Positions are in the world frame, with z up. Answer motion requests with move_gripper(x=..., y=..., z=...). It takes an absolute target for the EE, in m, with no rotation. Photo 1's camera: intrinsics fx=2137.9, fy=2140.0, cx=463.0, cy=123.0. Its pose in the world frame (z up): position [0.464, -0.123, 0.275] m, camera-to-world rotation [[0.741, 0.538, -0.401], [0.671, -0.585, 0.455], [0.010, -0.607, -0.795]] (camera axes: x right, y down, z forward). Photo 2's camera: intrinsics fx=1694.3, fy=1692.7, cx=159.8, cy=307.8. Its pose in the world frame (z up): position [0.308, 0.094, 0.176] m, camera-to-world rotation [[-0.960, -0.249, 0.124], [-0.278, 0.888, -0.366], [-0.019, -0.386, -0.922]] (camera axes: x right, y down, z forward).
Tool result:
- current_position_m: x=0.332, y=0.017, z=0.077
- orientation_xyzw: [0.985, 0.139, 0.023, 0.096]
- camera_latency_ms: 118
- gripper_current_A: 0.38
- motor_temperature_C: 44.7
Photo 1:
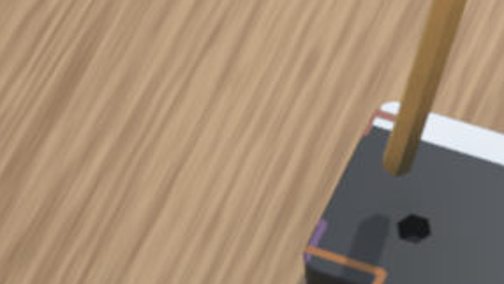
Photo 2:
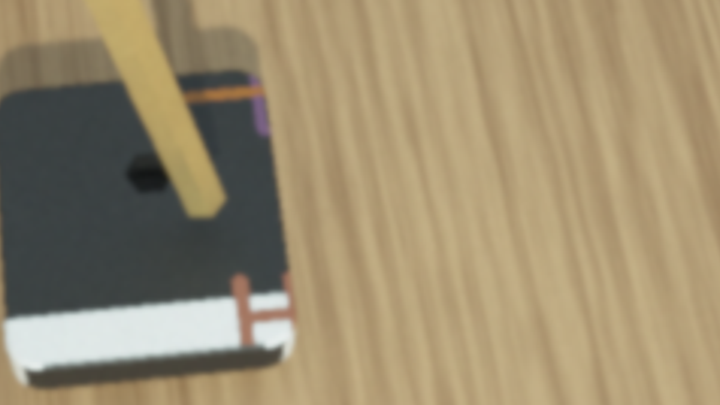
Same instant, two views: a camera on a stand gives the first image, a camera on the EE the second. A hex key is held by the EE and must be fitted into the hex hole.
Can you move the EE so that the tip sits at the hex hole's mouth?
move_gripper(x=0.339, y=0.013, z=0.072)
